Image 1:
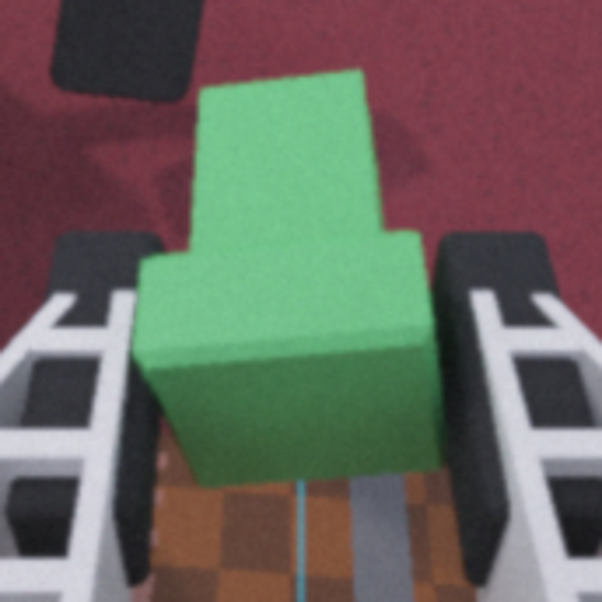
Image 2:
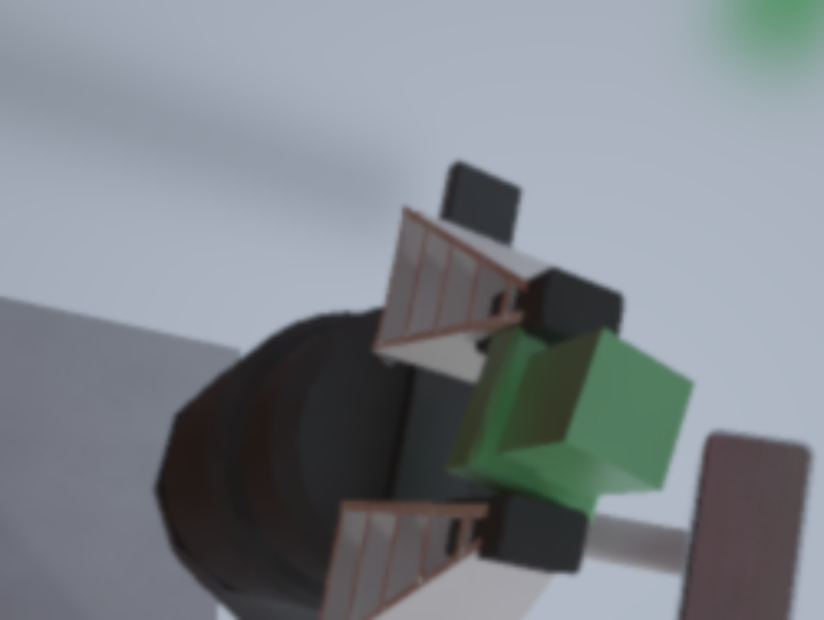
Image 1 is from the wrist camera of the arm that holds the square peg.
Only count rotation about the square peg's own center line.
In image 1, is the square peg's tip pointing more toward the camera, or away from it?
Away
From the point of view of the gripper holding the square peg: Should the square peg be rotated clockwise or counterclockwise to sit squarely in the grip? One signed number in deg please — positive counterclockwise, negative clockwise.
-10
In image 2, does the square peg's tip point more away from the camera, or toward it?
Toward
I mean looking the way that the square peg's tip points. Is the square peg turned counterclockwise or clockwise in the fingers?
Counterclockwise
